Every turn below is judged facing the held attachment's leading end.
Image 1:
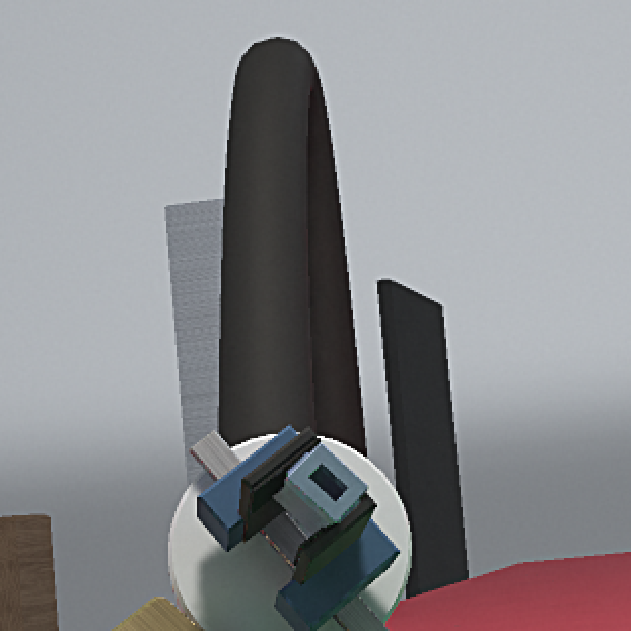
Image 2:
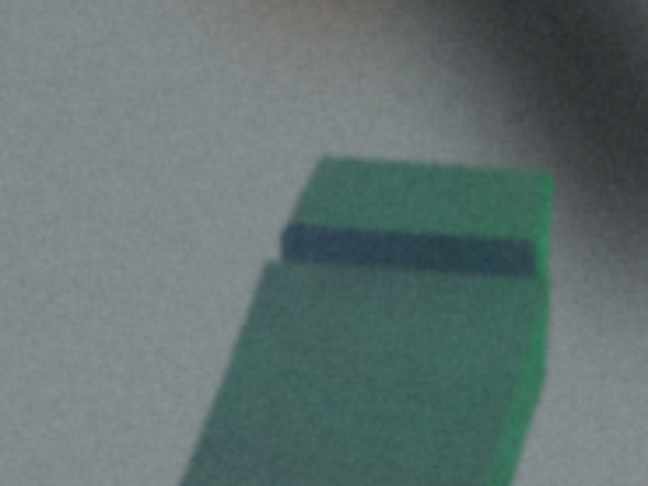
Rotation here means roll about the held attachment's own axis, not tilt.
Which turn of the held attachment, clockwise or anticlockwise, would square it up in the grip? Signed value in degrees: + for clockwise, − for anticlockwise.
7
